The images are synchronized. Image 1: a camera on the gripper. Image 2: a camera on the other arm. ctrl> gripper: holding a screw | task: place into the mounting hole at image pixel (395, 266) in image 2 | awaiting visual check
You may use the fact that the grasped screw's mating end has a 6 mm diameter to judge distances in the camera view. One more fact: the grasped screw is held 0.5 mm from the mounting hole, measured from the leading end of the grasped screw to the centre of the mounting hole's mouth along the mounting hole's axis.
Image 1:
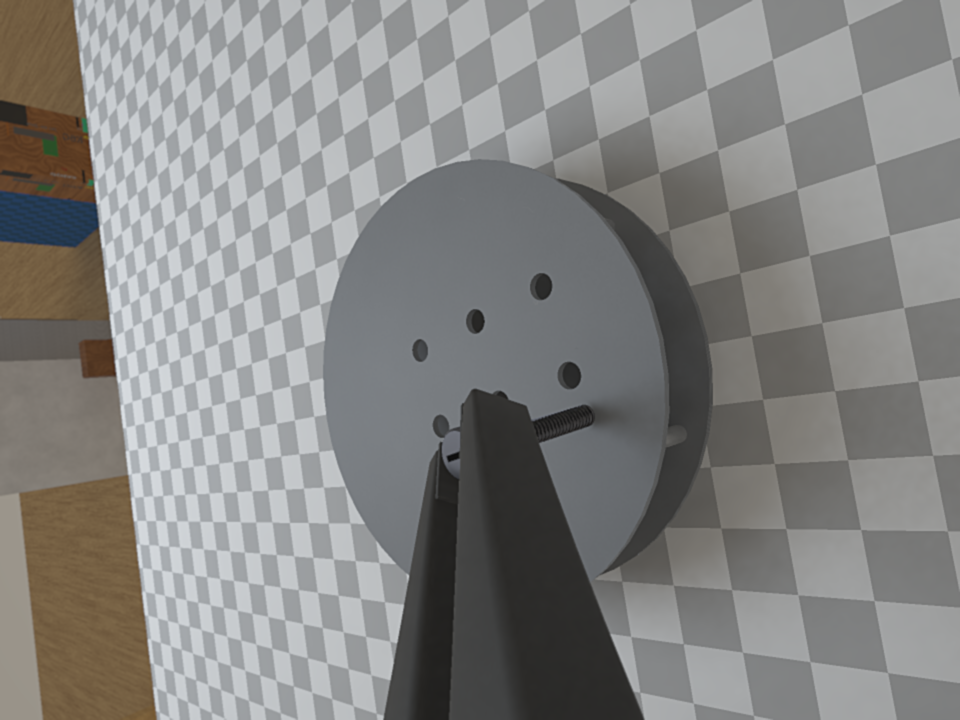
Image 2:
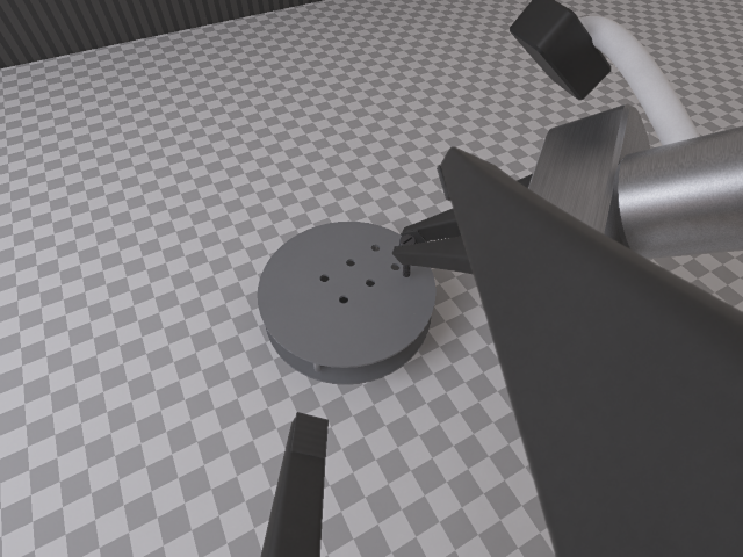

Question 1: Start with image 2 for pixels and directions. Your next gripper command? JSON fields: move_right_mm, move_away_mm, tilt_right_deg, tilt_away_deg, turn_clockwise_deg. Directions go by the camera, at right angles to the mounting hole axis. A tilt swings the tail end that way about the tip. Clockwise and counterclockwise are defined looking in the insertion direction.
{"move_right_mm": -8.9, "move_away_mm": 6.9, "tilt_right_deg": 2, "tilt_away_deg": 6, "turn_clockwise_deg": 0}
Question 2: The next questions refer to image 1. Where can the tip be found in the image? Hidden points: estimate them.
(585, 415)
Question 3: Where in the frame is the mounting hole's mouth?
(569, 375)
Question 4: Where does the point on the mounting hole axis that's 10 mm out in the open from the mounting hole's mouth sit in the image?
(547, 378)
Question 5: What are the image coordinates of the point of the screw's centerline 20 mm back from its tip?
(535, 431)
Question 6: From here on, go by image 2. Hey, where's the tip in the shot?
(406, 274)
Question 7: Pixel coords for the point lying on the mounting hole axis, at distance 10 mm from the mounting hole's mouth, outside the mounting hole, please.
(396, 258)
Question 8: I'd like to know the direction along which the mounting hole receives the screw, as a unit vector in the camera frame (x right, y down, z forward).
[0.00, 0.60, 0.80]
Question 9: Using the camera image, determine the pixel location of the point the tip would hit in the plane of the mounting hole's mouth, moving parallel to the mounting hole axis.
(406, 274)
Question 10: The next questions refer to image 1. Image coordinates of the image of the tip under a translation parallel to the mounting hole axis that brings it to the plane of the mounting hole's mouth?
(586, 415)
